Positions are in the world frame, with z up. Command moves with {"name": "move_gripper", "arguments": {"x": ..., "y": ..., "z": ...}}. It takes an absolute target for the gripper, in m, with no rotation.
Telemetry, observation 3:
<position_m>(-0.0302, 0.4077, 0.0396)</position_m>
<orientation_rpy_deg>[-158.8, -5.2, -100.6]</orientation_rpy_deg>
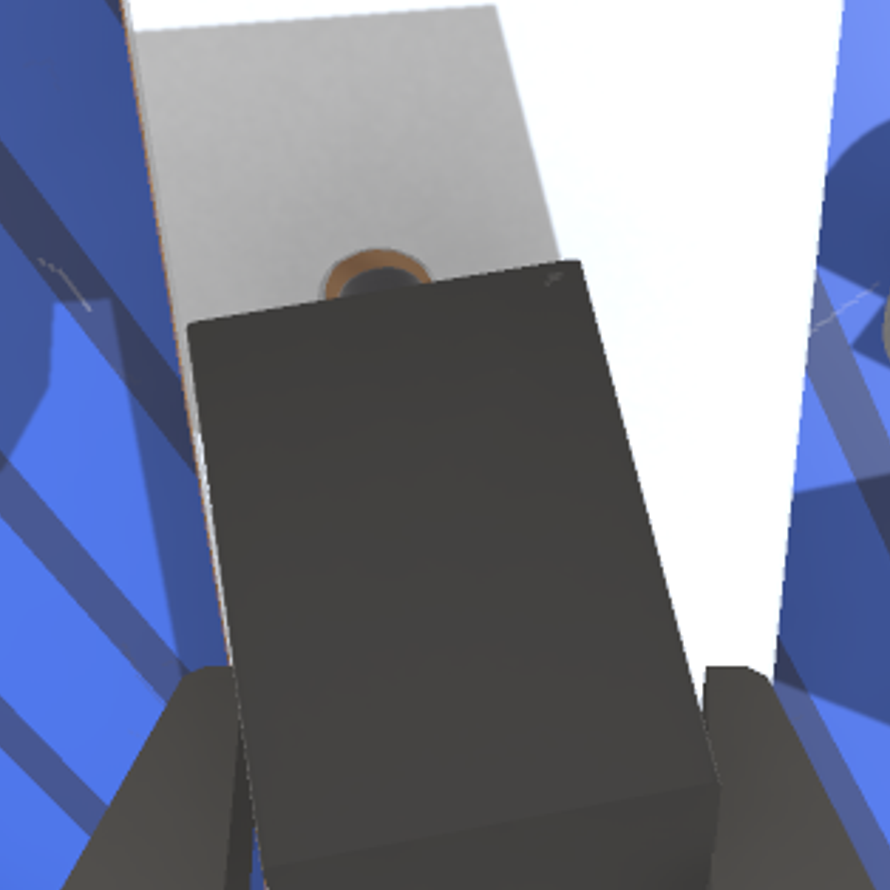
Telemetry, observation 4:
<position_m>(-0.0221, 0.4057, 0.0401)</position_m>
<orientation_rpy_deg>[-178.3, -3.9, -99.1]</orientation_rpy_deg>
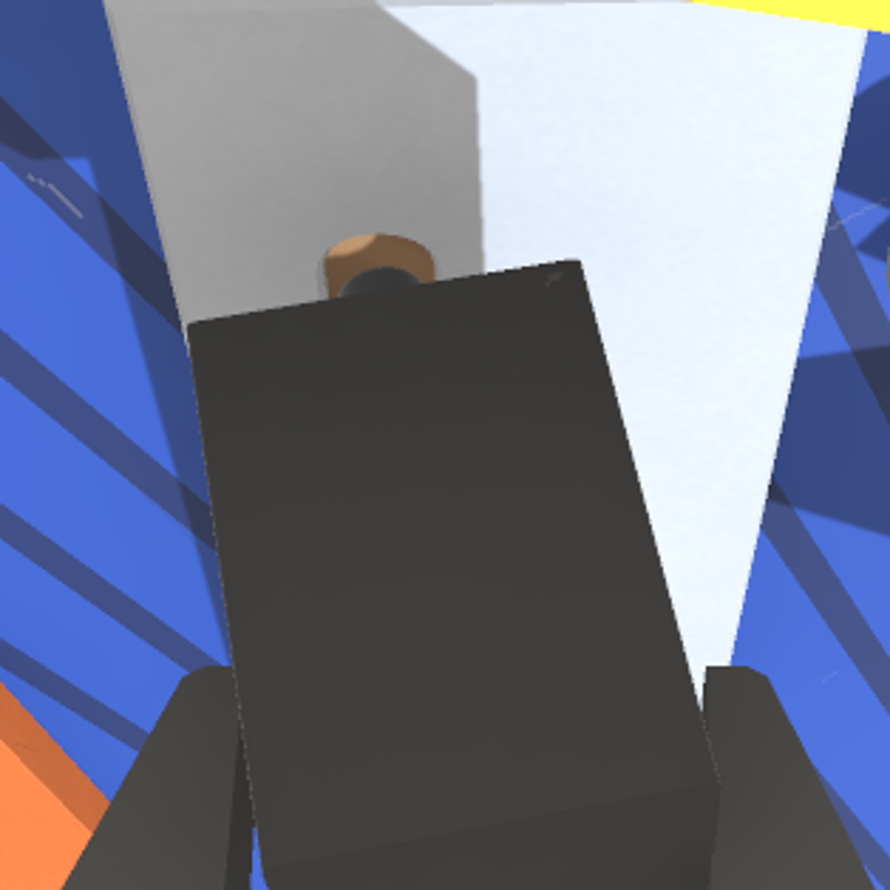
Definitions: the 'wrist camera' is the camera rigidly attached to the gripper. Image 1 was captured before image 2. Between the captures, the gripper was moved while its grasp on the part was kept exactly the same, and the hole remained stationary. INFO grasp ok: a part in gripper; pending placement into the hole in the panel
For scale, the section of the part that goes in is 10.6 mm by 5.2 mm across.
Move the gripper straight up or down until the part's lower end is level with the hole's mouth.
{"name": "move_gripper", "arguments": {"x": -0.0221, "y": 0.4057, "z": 0.0352}}
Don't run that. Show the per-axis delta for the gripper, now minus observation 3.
(0.0081, -0.0020, 0.0005)
